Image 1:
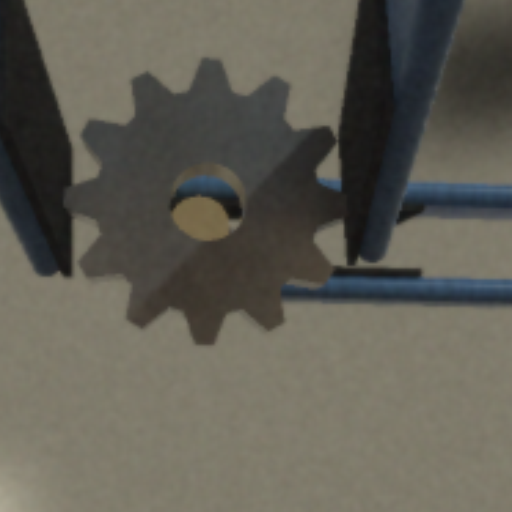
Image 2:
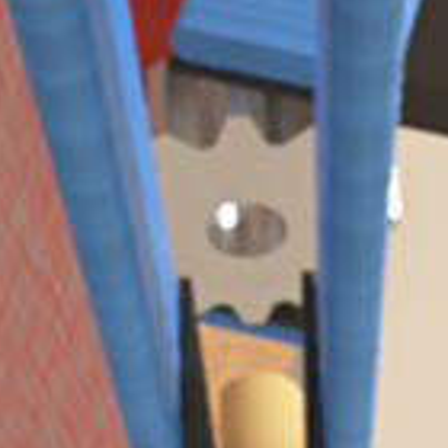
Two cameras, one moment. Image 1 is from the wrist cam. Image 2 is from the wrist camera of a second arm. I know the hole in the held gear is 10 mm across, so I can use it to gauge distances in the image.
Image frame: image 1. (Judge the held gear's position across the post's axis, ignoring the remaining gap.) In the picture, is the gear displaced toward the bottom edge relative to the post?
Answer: Yes
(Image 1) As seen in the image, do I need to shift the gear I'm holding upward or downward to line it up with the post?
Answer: upward
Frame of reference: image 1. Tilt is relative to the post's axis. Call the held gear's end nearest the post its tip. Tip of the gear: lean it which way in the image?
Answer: Right
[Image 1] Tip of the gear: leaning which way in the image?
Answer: Left
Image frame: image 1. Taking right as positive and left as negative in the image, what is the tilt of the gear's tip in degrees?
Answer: -3°
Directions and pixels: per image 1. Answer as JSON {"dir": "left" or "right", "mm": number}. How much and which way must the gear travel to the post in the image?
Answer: {"dir": "left", "mm": 1.7}
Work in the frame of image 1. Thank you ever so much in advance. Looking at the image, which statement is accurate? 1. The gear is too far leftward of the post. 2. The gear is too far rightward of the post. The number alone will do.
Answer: 2
